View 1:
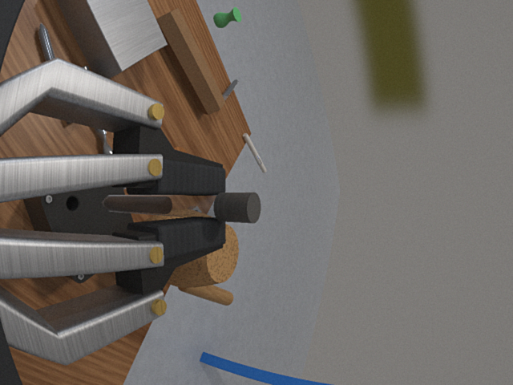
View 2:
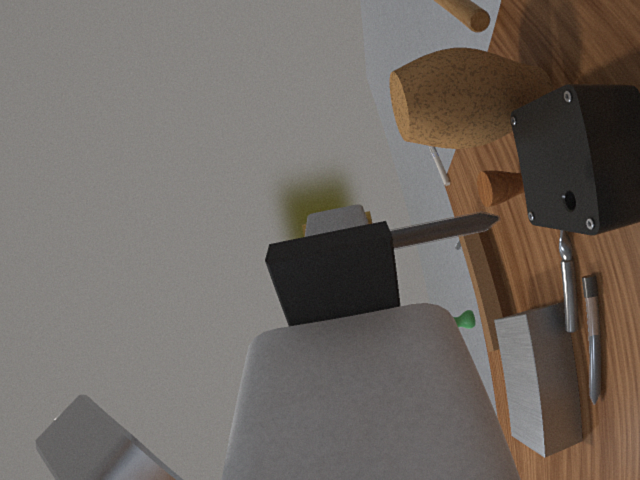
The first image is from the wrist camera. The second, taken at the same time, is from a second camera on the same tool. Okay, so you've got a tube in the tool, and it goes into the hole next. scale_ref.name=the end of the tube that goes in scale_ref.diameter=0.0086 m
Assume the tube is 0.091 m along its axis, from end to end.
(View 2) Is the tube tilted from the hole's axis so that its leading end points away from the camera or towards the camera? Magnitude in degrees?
0.0°
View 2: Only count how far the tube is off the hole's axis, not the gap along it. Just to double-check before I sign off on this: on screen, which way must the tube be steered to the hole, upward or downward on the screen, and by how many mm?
Upward, 1 mm
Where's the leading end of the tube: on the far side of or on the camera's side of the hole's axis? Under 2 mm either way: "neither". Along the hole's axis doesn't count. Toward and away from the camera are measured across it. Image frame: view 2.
neither
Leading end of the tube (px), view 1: (103, 203)
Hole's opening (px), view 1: (73, 203)
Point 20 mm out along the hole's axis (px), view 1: (86, 204)
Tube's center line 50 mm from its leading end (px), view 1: (166, 205)
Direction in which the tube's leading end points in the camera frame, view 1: [-0.90, 0.00, 0.44]
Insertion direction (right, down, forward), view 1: [-0.90, 0.00, 0.44]
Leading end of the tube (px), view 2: (499, 217)
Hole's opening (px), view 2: (569, 200)
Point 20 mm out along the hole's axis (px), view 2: (536, 207)
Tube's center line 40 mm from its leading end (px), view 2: (413, 235)
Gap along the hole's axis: 40 mm
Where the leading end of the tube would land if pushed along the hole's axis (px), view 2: (568, 203)
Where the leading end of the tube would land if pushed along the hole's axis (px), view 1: (73, 201)
